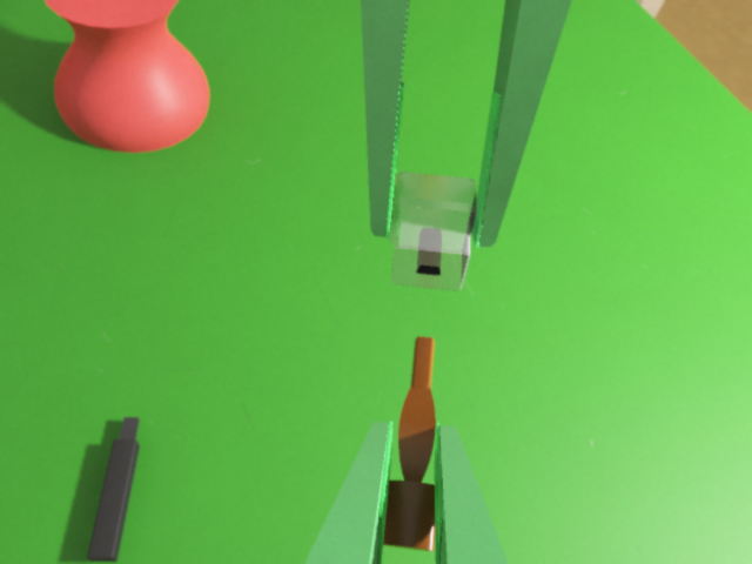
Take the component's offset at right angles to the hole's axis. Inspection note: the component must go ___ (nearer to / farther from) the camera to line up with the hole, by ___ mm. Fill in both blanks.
Nearer to, 17.6 mm

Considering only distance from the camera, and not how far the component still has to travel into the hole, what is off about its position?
It is too far from the camera

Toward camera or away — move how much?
17.6 mm toward the camera.

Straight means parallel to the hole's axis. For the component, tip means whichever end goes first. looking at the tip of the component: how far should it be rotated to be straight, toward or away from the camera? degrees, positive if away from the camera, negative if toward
+8°

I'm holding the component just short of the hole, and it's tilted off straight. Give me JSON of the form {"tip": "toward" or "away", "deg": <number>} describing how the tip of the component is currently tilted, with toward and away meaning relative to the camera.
{"tip": "toward", "deg": 8}
